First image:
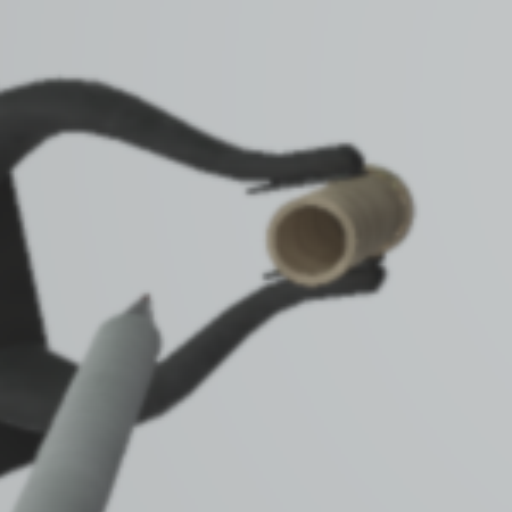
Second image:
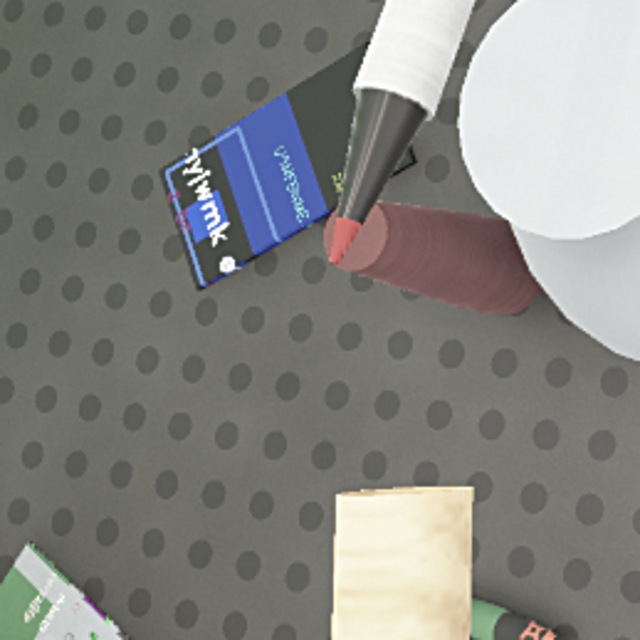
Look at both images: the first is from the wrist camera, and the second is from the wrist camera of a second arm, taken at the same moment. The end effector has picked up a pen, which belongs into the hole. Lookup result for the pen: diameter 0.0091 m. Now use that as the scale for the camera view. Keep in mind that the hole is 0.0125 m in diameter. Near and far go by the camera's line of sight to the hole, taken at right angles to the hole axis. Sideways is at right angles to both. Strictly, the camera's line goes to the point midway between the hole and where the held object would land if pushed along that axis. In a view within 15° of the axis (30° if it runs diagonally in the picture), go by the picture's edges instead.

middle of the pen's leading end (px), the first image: (147, 296)
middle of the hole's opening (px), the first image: (310, 240)
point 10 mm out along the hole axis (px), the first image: (292, 250)
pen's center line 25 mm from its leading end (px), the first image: (123, 353)
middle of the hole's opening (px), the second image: (406, 491)
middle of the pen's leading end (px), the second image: (333, 263)
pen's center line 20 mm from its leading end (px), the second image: (391, 109)
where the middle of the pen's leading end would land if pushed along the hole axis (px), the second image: (326, 503)
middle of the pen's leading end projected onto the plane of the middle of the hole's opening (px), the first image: (210, 265)
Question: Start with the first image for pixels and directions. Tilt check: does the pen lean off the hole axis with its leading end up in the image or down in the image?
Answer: up
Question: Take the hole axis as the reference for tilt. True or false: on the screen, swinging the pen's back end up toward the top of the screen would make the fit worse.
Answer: False
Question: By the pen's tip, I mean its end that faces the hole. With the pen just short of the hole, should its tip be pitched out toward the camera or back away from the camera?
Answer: Out toward the camera
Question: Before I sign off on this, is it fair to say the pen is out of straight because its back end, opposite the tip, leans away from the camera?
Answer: No
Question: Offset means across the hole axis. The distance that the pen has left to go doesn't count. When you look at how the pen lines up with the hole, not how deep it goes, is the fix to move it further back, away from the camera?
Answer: No
